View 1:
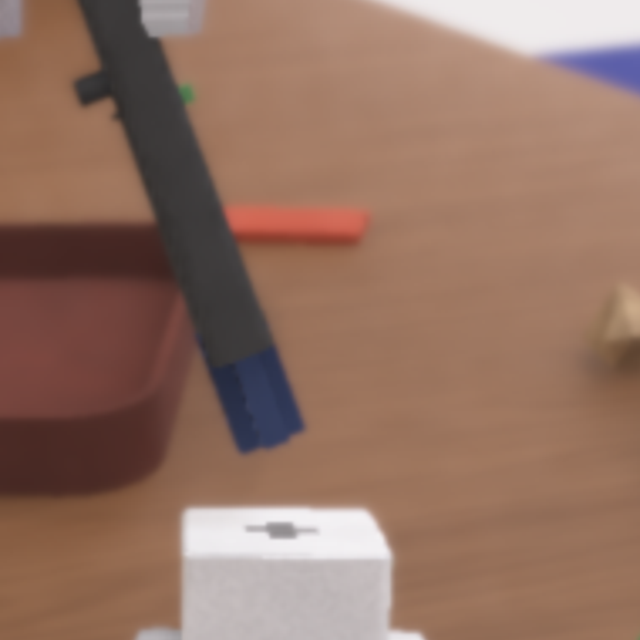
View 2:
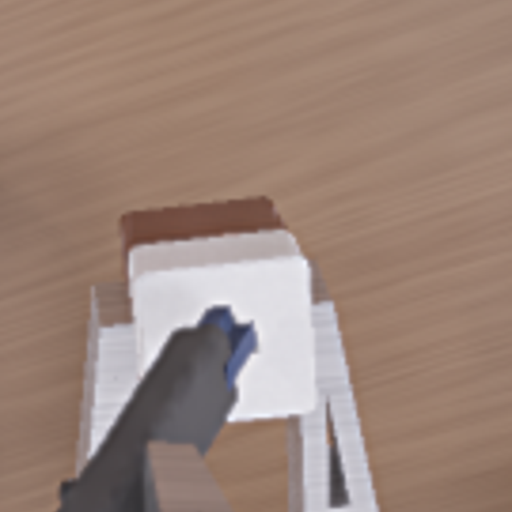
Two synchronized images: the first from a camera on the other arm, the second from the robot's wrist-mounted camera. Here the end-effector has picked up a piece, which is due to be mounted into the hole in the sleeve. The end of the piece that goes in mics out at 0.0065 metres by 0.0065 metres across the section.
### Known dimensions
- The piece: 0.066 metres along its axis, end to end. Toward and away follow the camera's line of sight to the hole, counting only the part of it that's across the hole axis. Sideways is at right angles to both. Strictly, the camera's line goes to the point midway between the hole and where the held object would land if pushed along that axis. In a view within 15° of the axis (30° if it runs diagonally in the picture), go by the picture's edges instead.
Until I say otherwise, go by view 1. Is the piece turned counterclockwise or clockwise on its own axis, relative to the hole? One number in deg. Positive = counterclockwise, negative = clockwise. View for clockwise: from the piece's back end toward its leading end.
6.7

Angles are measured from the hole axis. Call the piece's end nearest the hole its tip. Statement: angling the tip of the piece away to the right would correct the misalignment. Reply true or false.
false

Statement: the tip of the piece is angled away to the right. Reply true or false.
true

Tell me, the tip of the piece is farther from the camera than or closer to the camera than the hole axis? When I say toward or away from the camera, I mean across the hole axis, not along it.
Farther

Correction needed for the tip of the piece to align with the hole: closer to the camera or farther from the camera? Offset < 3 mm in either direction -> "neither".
Closer
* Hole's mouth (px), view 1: (281, 529)
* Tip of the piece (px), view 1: (272, 441)
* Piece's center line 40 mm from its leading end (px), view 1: (118, 23)
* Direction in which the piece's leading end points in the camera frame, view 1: [0.36, 0.91, 0.20]
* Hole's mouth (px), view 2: (227, 345)
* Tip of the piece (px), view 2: (225, 333)
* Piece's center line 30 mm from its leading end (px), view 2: (144, 462)
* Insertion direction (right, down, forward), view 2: [0.06, -0.34, 0.94]
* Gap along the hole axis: 7.4 mm
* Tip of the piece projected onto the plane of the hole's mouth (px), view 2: (216, 309)
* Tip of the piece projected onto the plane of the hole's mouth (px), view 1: (270, 519)
